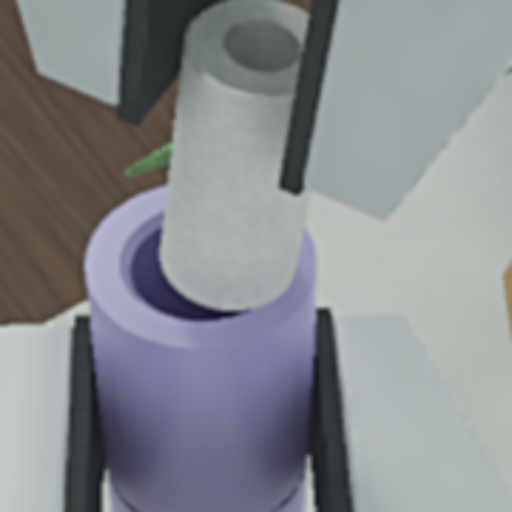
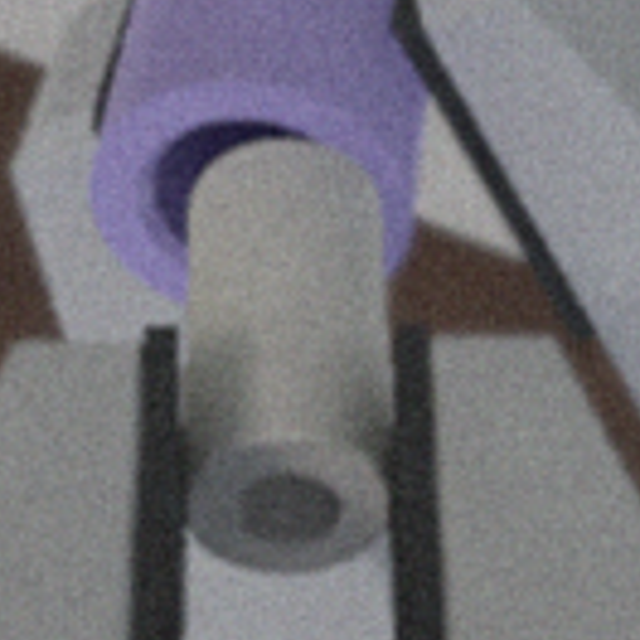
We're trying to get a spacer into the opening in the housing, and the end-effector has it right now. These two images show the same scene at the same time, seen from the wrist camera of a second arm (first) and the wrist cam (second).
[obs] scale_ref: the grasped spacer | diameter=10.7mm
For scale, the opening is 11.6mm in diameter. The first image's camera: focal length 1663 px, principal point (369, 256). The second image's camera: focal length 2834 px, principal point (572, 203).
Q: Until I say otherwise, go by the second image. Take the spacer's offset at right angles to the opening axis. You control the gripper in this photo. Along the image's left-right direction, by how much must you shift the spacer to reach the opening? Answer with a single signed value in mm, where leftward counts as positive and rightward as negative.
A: +2.0 mm
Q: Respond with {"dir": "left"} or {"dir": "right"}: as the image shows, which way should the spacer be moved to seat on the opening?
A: {"dir": "left"}
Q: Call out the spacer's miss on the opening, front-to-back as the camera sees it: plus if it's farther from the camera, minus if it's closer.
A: -0.8 mm
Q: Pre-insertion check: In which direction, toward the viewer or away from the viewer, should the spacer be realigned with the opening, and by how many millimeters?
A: Away from the viewer, 0.8 mm
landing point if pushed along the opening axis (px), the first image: (228, 264)
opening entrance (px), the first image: (202, 261)
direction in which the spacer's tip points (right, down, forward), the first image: [-0.17, 0.65, 0.74]
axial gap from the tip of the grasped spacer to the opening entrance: 0.8 mm
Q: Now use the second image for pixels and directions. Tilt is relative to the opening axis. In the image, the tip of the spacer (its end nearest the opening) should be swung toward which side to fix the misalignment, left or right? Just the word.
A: right
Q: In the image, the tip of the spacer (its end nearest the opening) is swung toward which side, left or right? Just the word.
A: left
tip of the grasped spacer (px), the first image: (228, 257)
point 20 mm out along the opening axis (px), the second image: (201, 465)
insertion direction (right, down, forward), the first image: [-0.05, 0.70, 0.72]
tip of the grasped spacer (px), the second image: (286, 211)
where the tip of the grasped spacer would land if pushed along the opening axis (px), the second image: (287, 202)
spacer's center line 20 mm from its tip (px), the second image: (288, 473)
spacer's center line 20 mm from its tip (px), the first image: (258, 71)
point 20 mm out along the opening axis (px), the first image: (196, 65)
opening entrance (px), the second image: (251, 206)
